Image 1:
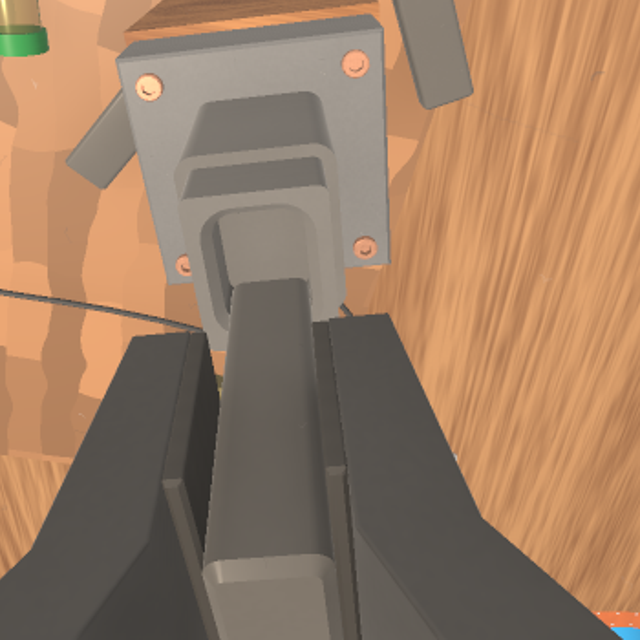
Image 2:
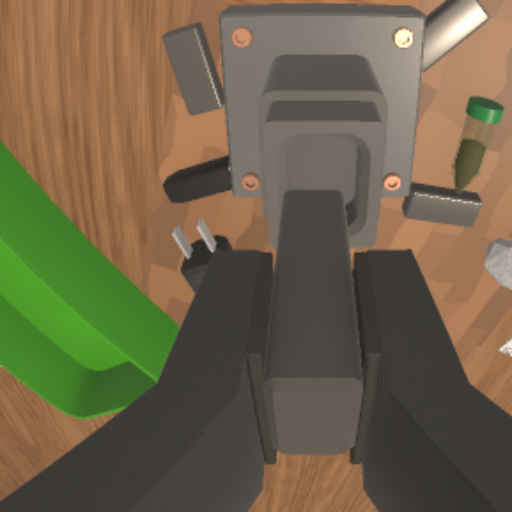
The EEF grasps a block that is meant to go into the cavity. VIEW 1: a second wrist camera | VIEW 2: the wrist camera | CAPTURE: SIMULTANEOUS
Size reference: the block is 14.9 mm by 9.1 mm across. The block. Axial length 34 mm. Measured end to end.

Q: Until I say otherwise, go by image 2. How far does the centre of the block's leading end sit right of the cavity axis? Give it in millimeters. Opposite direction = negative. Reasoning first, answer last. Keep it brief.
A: Tip at [313, 228], cavity at [323, 189]
Gap along the axis ≈ 11.6 mm
Pushed straight in, it lands at [313, 189]
Its miss has a component of 10.2 px left
Scale that way ≈ 5.7 px/mm
Offset = 10.2 / 5.7 = 1.8 mm
Final answer: -1.8
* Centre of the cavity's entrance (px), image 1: [263, 274]
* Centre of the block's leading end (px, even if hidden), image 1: [276, 326]
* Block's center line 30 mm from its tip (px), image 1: [277, 573]
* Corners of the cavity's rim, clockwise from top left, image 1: [207, 221], [303, 211], [314, 323], [227, 331]
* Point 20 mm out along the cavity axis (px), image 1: [260, 376]
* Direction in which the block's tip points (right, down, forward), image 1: [0.00, -0.45, 0.89]
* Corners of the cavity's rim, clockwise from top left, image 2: [285, 141], [362, 141], [357, 232], [288, 232]
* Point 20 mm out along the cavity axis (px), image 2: [326, 263]
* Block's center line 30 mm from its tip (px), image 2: [313, 392]
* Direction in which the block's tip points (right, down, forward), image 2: [0.00, -0.45, 0.89]
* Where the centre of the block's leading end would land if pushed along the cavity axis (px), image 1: [276, 273]

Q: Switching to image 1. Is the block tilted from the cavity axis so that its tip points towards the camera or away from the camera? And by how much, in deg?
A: 0°
